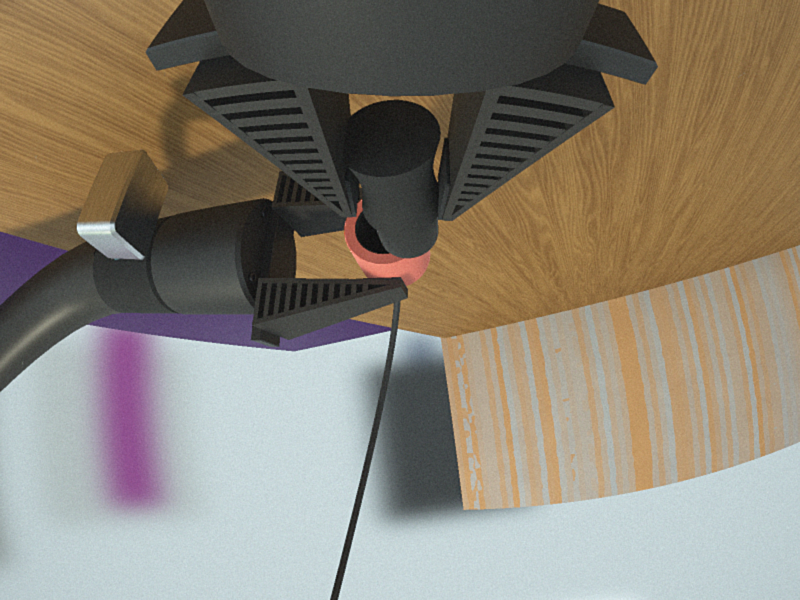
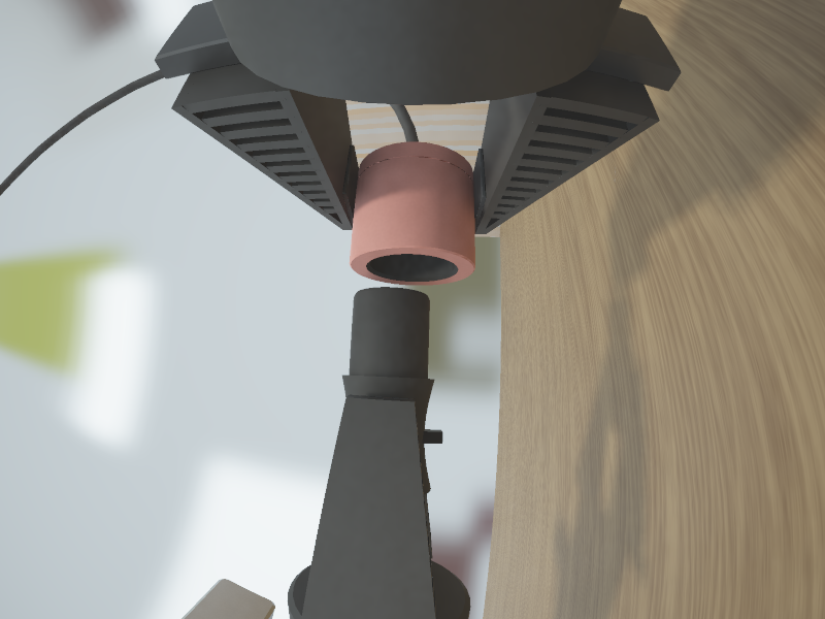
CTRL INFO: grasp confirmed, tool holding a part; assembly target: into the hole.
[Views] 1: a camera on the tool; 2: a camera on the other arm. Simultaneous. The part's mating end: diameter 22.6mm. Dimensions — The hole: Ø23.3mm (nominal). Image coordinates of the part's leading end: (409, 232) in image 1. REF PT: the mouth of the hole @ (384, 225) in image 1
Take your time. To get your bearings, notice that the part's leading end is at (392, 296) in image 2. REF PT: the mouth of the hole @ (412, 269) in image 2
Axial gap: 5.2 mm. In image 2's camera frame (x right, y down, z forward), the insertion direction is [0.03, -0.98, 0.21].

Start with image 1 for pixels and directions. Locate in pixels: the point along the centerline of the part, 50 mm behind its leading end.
(391, 149)
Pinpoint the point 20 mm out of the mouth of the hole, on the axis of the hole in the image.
(376, 200)
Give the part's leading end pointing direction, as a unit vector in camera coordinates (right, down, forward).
[0.11, 0.29, 0.95]
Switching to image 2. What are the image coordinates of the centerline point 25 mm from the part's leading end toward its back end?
(388, 381)
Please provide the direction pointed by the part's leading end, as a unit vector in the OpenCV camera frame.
[0.03, -0.98, 0.21]
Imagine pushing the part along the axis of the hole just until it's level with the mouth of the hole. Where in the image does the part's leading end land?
(392, 279)
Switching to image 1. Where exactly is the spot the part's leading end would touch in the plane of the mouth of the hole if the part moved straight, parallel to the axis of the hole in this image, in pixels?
(410, 238)
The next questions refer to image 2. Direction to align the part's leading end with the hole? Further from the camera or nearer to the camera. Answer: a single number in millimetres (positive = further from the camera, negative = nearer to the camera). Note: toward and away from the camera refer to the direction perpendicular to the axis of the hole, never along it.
-10.8
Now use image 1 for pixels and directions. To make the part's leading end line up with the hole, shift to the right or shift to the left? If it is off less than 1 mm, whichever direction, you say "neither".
left
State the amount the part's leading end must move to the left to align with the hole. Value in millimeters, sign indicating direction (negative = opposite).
8.5
